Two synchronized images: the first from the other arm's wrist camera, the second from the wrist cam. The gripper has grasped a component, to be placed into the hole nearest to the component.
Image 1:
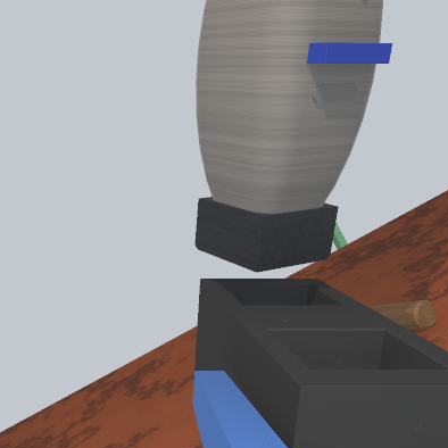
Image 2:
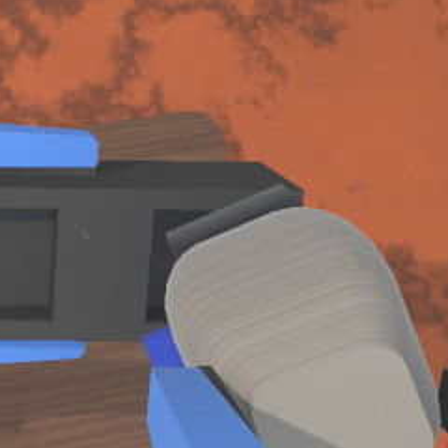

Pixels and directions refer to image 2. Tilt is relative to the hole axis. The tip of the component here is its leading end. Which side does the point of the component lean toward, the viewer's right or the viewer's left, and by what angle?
The viewer's right, 6.3°
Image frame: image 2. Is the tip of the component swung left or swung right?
It's swung right.
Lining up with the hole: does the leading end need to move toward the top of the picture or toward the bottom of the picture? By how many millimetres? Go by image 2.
4.6 mm down
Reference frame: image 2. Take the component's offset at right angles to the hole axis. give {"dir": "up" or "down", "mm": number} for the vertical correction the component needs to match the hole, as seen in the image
{"dir": "down", "mm": 4.6}
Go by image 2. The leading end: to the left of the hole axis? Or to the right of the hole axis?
right
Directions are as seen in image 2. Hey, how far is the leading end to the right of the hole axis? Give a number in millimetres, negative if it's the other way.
4.4
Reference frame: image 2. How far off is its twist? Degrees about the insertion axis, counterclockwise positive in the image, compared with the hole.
+26.9
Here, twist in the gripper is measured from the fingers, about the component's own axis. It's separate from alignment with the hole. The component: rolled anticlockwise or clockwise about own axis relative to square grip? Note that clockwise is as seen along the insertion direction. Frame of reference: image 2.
anticlockwise
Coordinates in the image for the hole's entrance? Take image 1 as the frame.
(278, 293)
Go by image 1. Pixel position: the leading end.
(260, 254)
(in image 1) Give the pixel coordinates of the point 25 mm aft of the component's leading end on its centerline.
(271, 158)
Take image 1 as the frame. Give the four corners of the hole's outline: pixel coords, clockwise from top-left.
(221, 282), (309, 282), (345, 304), (244, 304)
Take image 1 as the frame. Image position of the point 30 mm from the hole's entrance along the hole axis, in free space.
(290, 176)
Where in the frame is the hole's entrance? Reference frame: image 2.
(209, 268)
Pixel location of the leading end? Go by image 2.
(243, 260)
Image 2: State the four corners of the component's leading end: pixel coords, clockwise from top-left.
(168, 233), (278, 185), (319, 287), (210, 330)
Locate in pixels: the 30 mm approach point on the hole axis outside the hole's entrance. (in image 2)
(246, 312)
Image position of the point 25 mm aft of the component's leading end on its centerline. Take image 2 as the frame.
(265, 296)
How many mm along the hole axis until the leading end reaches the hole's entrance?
9.6 mm
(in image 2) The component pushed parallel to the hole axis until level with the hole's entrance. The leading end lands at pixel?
(231, 248)
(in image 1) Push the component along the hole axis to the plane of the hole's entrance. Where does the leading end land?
(256, 289)
